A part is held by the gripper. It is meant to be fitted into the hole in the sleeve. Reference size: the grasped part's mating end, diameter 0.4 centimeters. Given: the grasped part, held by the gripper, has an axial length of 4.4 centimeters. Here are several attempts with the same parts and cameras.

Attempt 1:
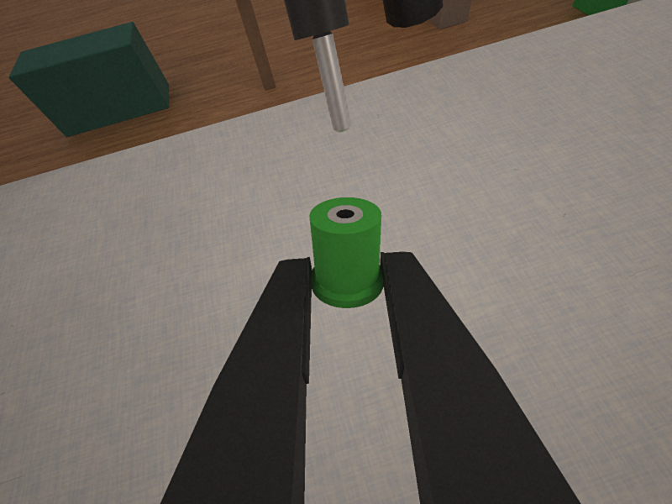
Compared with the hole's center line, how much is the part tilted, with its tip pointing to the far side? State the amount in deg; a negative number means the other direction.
-1.4

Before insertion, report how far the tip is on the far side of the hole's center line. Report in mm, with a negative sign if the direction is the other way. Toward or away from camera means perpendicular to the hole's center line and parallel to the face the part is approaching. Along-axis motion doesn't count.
-0.2

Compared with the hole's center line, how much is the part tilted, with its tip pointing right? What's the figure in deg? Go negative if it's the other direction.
10.9

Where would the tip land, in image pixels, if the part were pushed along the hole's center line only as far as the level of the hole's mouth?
(345, 214)

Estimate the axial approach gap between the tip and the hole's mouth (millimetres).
20.9 mm

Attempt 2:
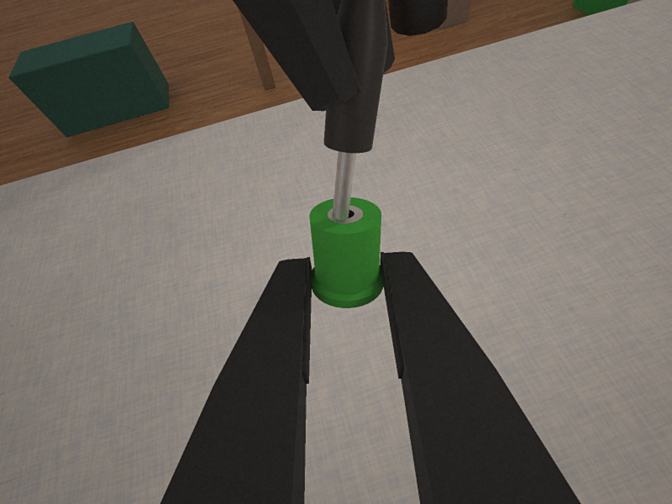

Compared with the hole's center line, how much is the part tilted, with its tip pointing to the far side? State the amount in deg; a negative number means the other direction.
-2.1

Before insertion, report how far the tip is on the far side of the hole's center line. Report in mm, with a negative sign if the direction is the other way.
-2.6

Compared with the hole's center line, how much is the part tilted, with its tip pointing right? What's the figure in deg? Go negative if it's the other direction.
-7.5

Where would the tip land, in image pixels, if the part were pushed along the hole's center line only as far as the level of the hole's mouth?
(340, 219)

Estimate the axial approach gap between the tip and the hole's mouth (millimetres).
0.3 mm

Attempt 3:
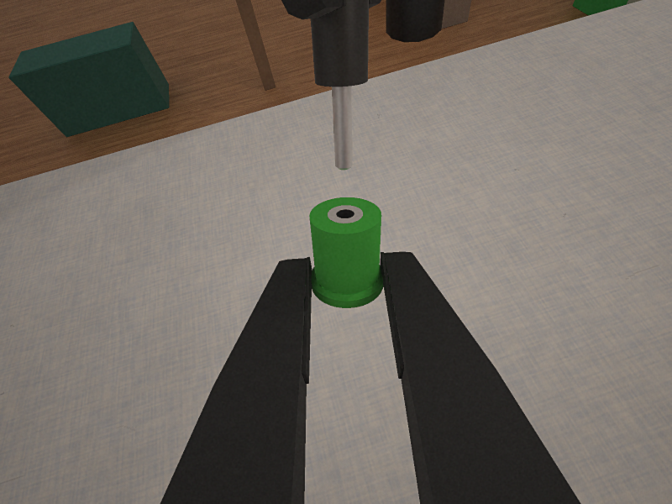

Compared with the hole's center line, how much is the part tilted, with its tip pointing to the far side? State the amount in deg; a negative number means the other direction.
0.0

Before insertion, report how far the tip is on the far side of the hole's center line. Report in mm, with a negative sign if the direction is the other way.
0.0

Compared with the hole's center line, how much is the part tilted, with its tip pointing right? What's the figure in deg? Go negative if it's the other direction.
0.0

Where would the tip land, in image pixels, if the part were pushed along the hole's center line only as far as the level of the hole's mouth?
(345, 214)

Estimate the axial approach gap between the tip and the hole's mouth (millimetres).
12.3 mm

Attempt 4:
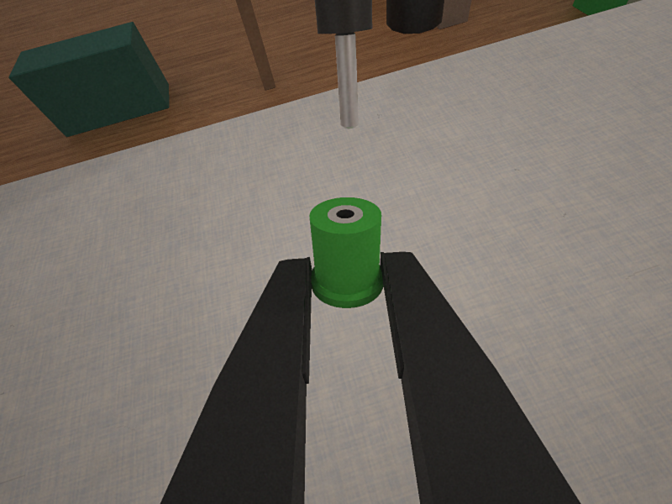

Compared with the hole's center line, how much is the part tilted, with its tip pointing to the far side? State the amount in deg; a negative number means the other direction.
-0.1

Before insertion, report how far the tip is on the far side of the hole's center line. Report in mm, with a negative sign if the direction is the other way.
3.2

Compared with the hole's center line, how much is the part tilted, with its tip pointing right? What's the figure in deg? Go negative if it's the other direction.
2.0

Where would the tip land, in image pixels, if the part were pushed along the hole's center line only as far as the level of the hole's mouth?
(351, 207)

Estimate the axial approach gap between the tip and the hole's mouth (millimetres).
20.5 mm

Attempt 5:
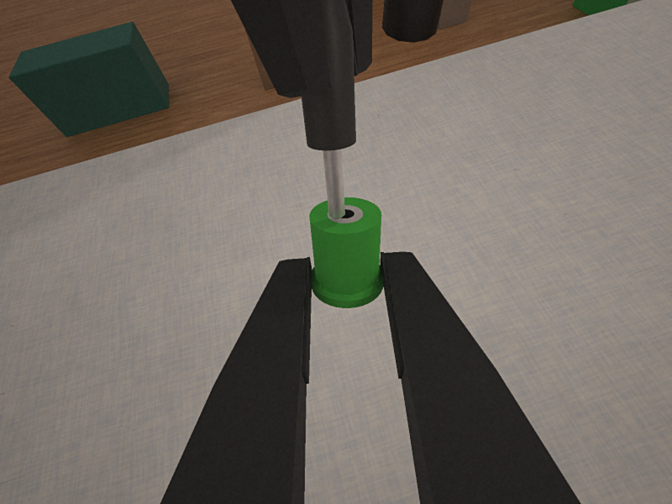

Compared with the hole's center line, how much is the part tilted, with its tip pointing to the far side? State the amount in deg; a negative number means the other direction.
-0.6

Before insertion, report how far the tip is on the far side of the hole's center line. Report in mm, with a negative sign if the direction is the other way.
-2.9

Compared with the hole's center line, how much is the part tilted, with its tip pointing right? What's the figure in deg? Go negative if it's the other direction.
1.5

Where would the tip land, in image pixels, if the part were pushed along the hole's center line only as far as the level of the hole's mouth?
(337, 220)

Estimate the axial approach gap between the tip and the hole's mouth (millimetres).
1.3 mm

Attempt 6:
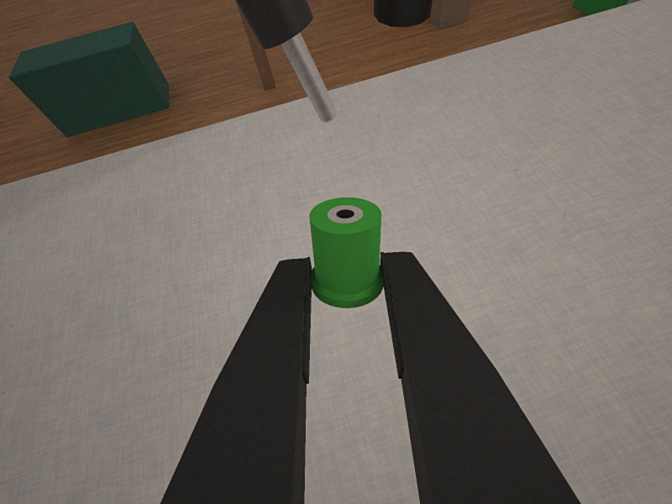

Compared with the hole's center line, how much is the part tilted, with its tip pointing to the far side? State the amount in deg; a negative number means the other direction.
13.8

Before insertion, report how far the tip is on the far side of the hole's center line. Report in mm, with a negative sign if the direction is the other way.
1.3

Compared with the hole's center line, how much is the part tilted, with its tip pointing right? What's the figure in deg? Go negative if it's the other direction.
22.1

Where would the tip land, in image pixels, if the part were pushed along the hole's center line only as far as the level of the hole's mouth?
(334, 211)

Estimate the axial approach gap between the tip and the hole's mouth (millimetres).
23.0 mm

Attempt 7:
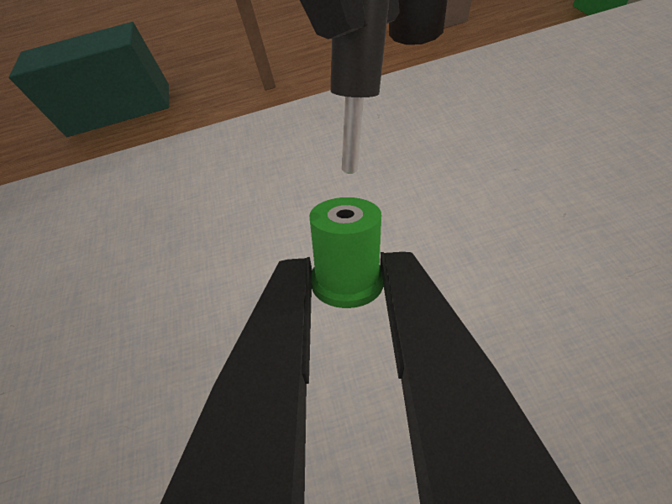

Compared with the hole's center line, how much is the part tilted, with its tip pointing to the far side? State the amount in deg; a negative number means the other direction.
-0.5

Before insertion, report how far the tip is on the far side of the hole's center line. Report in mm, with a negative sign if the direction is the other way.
4.4

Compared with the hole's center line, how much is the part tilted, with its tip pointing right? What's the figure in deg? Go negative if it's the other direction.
-4.7

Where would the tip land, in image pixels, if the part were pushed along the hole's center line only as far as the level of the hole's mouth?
(350, 205)

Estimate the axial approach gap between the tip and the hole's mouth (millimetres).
9.4 mm

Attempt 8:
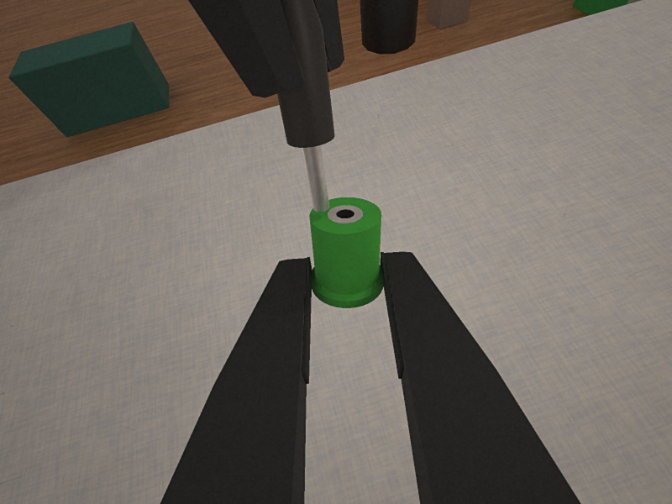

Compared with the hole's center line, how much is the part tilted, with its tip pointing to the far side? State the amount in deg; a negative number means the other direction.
1.5

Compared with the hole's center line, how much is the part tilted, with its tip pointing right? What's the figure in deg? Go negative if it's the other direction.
3.9

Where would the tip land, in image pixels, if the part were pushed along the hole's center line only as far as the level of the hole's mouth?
(322, 214)

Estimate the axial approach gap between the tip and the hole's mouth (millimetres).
1.6 mm
